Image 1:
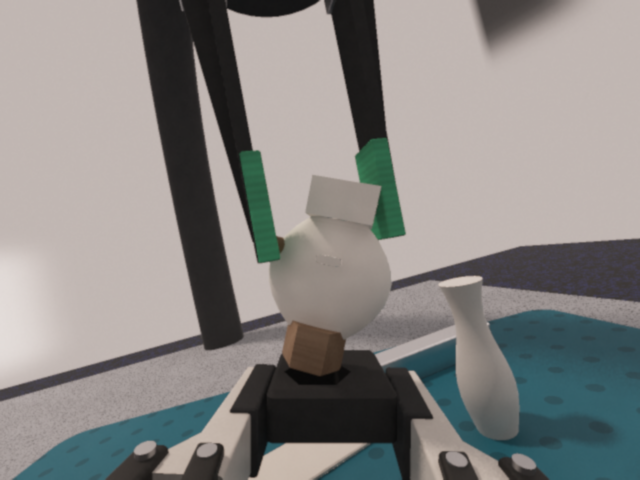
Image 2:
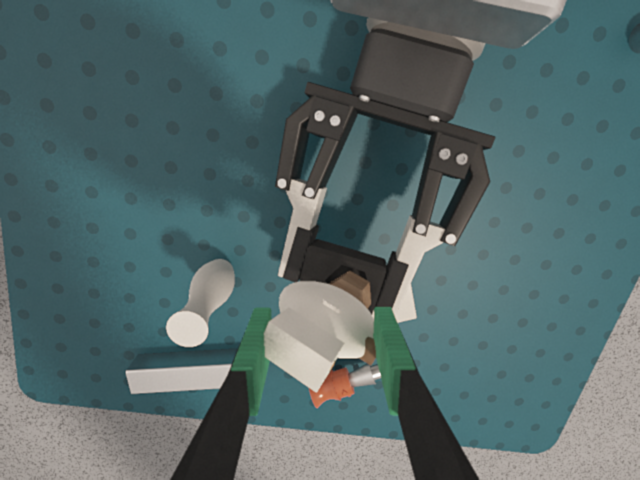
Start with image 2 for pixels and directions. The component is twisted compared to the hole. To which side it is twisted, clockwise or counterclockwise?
Clockwise

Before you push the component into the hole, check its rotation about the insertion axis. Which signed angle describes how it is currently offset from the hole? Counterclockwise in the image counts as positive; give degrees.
-9.7°

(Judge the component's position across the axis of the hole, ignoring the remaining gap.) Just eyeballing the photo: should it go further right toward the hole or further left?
It should go further left.

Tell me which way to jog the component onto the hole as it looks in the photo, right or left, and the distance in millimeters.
Left, 2.8 millimeters

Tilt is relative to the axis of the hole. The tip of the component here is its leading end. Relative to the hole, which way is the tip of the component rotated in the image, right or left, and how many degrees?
Right, 11.6 degrees

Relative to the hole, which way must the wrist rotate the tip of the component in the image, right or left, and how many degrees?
Left, 11.6 degrees
